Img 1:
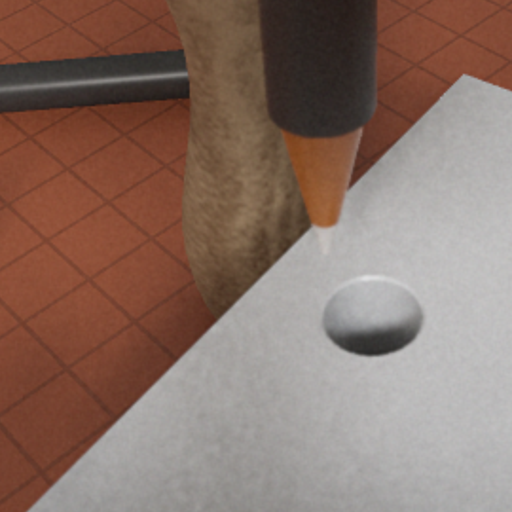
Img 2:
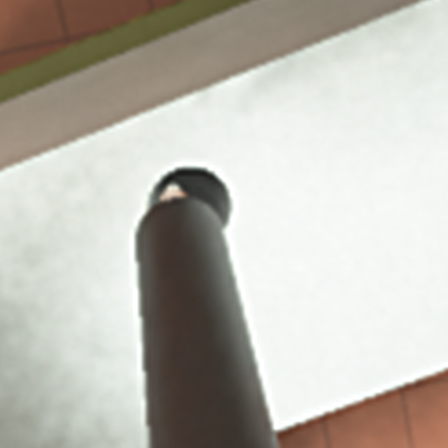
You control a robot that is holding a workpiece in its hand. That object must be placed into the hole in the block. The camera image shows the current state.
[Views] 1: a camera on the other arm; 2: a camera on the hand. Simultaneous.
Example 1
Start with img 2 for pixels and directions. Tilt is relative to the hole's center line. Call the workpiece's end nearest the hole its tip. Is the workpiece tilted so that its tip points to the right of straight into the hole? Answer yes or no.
no
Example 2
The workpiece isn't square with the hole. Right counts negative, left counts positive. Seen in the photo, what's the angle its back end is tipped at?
-3°
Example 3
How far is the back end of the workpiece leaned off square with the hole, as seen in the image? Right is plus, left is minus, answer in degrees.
3°
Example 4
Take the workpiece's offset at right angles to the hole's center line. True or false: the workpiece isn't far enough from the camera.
True
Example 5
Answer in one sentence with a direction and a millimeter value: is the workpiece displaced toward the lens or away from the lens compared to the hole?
It is displaced 5.7 mm toward the lens.
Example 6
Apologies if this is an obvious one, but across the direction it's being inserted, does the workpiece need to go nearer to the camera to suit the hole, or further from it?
further
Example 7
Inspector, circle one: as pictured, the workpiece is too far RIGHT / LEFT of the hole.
Left
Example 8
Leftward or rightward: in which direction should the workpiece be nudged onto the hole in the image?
Rightward
